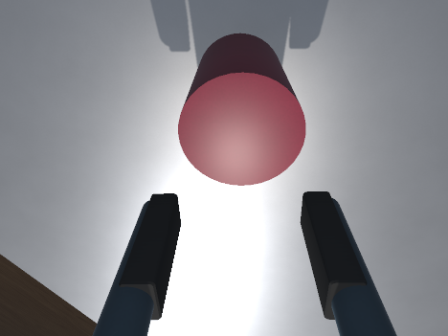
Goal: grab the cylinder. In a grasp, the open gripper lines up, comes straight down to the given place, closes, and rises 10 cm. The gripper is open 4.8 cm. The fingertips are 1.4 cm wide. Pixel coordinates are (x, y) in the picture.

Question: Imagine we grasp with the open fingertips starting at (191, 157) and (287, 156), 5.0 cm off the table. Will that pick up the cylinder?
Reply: No
